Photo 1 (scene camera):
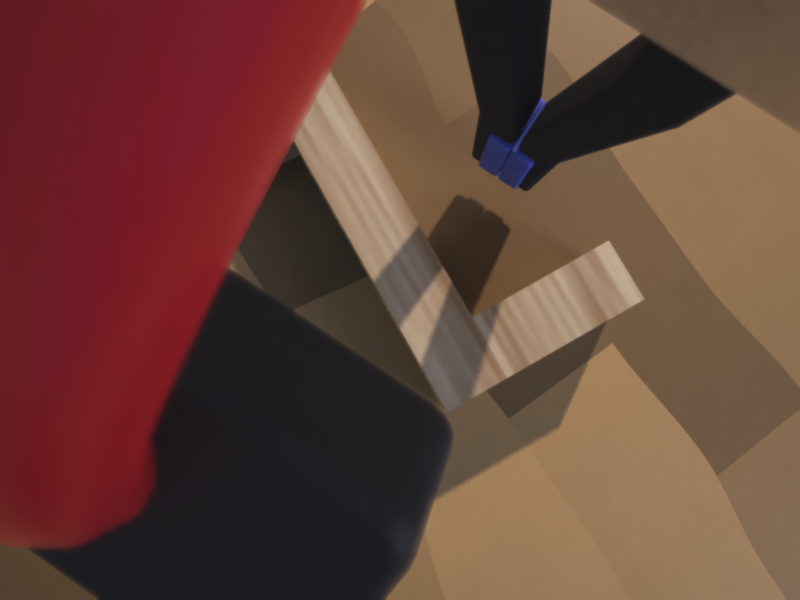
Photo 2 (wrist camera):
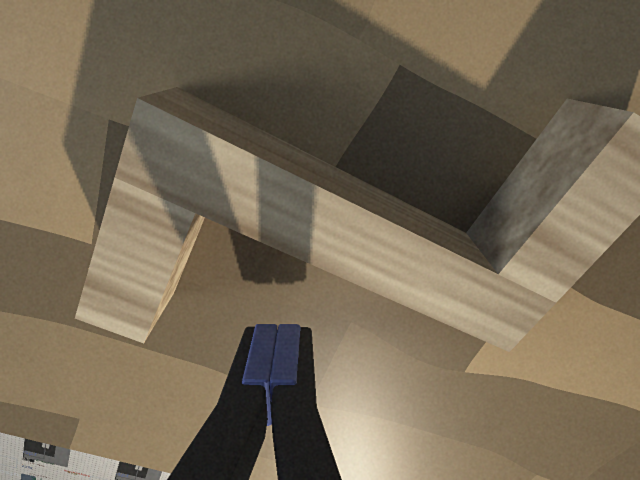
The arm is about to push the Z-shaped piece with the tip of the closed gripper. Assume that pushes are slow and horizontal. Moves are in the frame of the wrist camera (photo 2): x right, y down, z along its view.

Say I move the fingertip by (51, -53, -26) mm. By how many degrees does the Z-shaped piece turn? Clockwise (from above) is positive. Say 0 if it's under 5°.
-23

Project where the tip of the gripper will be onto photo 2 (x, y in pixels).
(460, 171)

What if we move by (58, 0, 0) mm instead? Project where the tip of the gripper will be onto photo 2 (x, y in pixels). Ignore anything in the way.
(454, 344)
